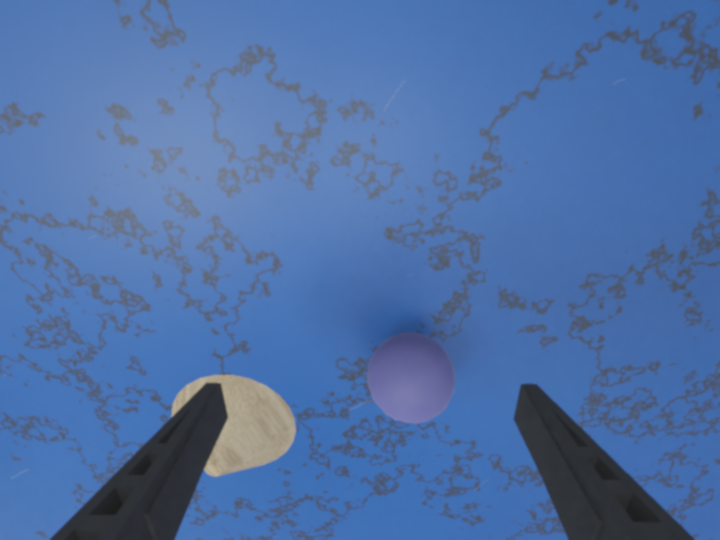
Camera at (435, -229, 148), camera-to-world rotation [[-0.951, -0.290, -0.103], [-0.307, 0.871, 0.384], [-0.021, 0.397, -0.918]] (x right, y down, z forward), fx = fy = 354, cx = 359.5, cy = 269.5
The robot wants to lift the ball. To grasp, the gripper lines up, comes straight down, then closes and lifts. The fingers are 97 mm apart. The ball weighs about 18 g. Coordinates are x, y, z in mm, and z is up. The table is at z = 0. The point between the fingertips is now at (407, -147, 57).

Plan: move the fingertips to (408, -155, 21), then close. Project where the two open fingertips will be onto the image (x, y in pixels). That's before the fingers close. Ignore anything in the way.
(257, 322) and (490, 322)

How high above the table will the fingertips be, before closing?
21 mm

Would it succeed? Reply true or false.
false
